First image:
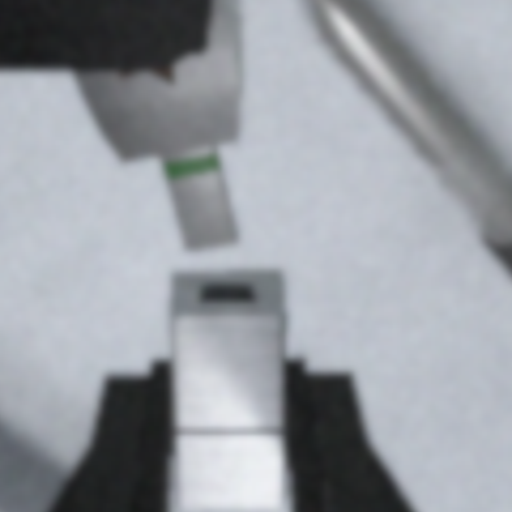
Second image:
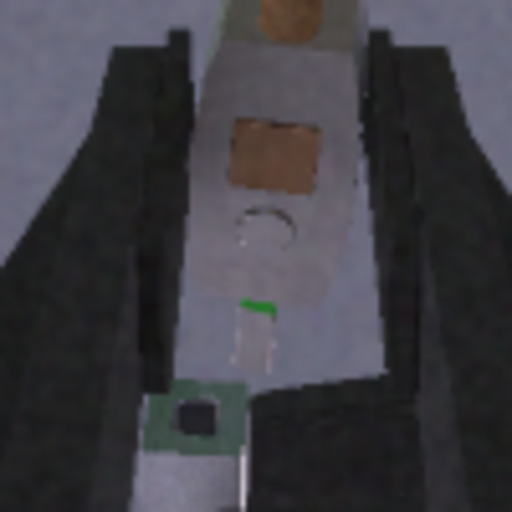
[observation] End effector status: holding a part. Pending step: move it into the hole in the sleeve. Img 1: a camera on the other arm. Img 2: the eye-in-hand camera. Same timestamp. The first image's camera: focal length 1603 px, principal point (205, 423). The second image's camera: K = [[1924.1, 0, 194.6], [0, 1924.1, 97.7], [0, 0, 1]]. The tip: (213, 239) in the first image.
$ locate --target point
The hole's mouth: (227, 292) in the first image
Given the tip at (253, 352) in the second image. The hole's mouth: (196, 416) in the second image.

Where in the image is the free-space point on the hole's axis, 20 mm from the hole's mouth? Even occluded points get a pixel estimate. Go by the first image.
(225, 103)
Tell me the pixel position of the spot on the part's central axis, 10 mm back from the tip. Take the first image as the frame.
(189, 146)
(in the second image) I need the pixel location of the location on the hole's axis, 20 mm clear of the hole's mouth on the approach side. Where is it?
(196, 237)
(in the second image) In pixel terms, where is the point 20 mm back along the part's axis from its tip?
(271, 194)
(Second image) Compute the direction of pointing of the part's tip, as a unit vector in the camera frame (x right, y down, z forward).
[-0.06, 0.76, 0.64]
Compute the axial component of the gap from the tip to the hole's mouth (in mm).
8.6
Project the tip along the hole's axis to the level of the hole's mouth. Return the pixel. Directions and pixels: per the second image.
(252, 427)
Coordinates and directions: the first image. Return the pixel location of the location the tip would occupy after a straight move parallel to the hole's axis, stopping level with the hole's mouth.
(214, 319)
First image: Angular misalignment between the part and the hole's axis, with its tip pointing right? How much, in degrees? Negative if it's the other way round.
11.9
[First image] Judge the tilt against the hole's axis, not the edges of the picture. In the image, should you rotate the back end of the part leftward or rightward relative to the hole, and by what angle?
Rightward, 11.9°
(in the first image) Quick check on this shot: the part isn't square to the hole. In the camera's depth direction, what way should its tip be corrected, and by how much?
Toward the camera, 4.0°
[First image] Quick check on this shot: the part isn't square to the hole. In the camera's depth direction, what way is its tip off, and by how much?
Away from the camera, 4.0°
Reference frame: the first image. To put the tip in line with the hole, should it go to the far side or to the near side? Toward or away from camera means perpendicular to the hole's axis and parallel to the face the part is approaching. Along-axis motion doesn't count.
Far side
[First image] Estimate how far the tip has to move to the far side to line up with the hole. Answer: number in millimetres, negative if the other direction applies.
5.4
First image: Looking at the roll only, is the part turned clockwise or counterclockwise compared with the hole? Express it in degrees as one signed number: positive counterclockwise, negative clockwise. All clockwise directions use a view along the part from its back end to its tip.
-2.7
